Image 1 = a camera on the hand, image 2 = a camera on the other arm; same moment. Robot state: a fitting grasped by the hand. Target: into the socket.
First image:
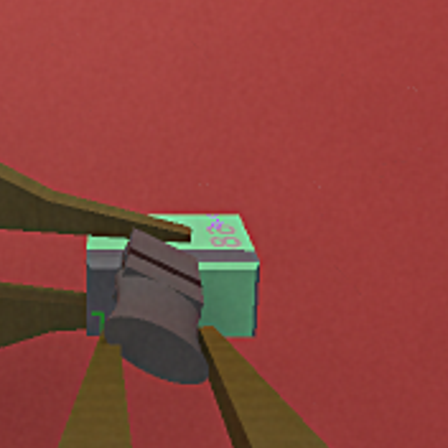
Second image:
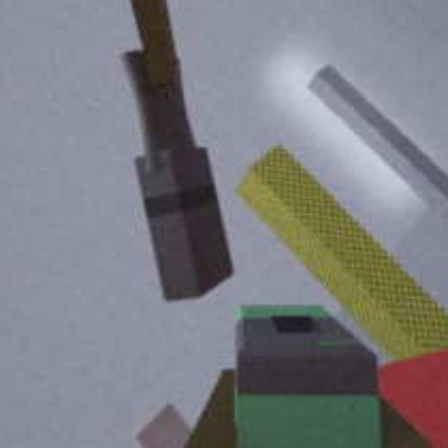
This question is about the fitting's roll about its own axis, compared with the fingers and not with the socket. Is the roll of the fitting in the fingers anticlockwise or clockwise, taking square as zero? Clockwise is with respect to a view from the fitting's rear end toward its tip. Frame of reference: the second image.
Clockwise

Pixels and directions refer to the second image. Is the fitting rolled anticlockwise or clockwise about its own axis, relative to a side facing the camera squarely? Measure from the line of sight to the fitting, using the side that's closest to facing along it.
Clockwise

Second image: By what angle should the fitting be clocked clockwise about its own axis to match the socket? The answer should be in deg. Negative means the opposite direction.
-23

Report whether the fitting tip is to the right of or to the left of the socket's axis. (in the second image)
Left

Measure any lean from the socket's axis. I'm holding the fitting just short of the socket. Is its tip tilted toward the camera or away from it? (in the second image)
Away from the camera.

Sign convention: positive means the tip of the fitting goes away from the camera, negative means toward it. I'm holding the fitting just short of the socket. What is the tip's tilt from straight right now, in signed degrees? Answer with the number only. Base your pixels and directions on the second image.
6

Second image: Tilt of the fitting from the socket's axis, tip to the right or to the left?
Right

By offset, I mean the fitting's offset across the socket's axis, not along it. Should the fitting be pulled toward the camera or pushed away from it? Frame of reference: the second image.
pushed

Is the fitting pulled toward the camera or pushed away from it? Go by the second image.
pulled
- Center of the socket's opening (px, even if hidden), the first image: x=162, y=305
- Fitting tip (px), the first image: x=159, y=255
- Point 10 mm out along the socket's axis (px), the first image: x=165, y=332
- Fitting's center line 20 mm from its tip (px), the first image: x=157, y=288
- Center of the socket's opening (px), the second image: x=295, y=323
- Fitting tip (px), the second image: x=202, y=287
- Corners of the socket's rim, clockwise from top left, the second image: x=270, y=315, x=310, y=315, x=325, y=333, x=277, y=333
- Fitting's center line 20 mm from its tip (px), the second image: x=179, y=184
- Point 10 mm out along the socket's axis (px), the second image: x=294, y=270
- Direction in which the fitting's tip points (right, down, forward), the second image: [0.22, 0.97, -0.06]
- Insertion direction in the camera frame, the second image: [0.00, 0.99, -0.16]
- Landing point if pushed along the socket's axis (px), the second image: x=201, y=325
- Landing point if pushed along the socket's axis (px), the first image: x=156, y=240
